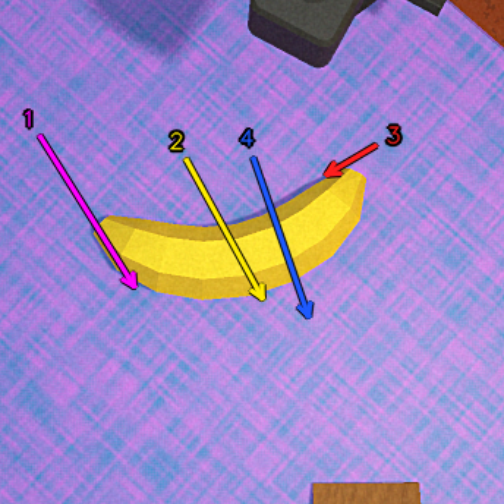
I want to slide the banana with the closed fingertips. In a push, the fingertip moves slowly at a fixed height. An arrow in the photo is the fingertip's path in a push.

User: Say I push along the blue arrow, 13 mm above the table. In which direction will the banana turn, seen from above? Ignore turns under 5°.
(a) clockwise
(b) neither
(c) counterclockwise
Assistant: a
